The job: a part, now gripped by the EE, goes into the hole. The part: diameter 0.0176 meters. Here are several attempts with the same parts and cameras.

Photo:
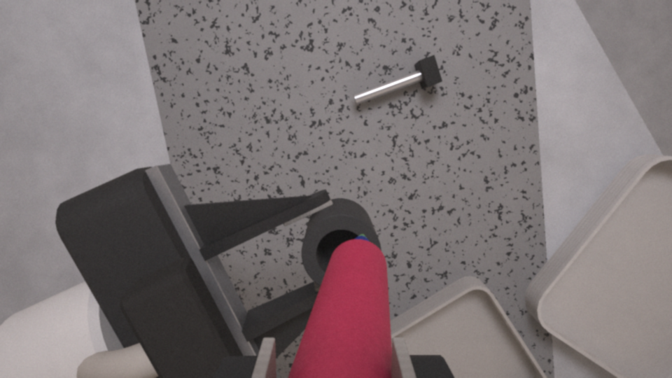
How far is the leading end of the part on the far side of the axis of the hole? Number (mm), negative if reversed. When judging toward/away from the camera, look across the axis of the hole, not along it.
-10
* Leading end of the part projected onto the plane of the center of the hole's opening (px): (360,228)

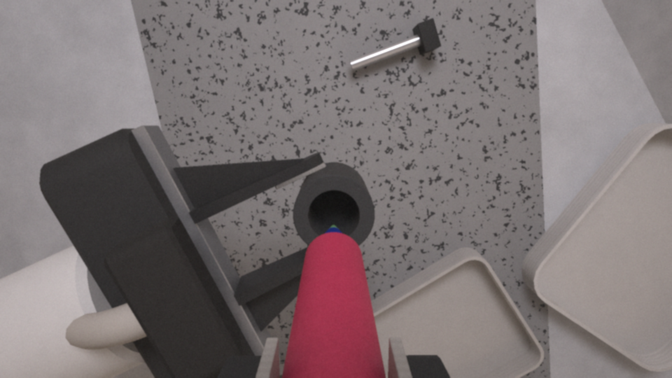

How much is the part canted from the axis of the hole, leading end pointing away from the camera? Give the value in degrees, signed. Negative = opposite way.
0

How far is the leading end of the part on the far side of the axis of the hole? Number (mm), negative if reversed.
2
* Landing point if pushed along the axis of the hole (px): (333,220)

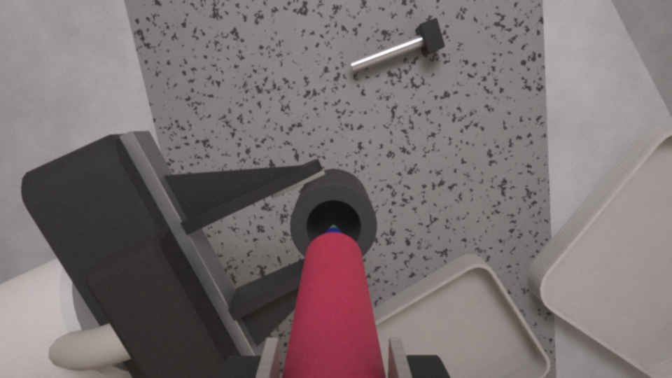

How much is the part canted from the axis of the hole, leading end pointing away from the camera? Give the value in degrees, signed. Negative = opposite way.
0

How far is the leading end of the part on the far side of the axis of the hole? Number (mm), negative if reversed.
0
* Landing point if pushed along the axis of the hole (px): (333,227)

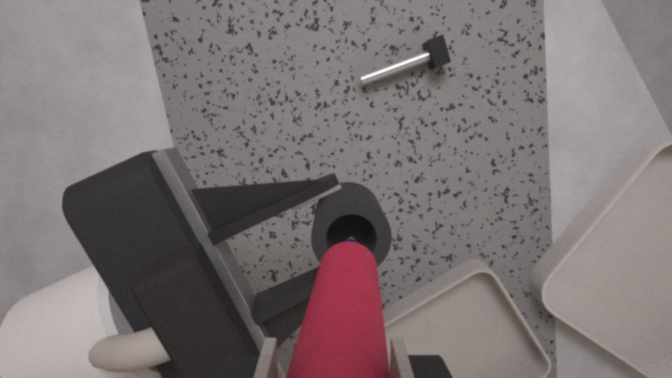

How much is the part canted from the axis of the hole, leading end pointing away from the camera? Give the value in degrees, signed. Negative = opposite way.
4

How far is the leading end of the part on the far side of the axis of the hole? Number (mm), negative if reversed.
-4
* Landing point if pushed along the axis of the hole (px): (350,230)
